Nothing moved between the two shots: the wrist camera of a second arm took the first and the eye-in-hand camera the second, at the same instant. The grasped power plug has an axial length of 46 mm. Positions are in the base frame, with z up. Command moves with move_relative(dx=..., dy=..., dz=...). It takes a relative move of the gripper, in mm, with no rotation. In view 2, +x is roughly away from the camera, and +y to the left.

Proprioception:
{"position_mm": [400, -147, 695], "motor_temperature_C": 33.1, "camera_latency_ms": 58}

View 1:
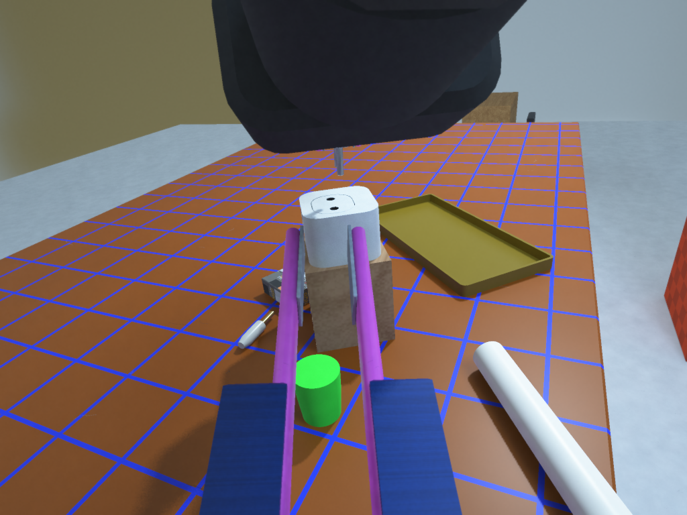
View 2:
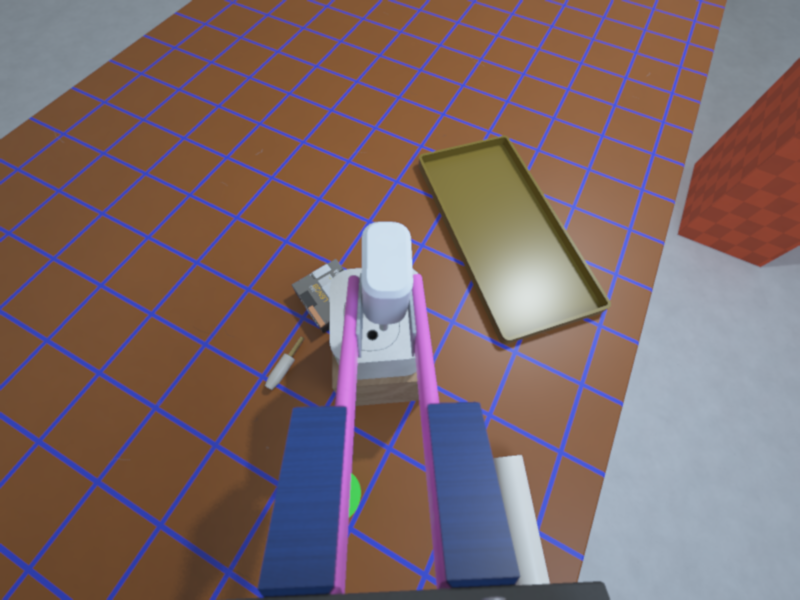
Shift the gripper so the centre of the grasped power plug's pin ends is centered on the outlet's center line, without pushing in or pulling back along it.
move_relative(dx=5, dy=6, dz=0)
